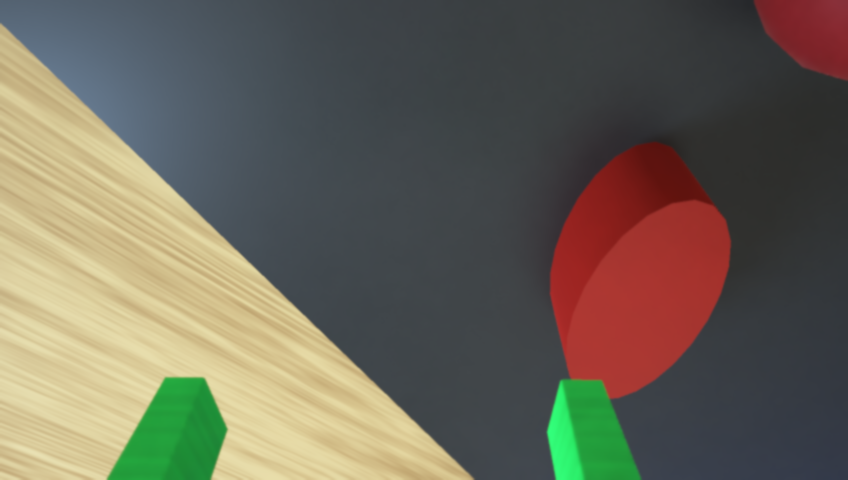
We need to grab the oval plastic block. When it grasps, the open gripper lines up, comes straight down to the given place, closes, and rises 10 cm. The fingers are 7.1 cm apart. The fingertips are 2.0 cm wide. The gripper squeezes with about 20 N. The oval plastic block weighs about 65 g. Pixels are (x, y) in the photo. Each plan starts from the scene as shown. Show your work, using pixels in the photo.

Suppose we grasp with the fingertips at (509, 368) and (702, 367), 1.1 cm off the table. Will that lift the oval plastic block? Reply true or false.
Way in: clear.
The fingers overlap it by 1.8 cm from their tips.
They only catch its edge, so the first finger pushes it aside.
Answer: false

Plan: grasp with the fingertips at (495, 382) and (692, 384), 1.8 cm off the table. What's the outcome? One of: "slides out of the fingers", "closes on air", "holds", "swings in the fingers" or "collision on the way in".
Way in: clear.
The fingers overlap it by 1.1 cm from their tips.
They meet a corner or a slope.
That's too steep for friction to hold.
Answer: slides out of the fingers
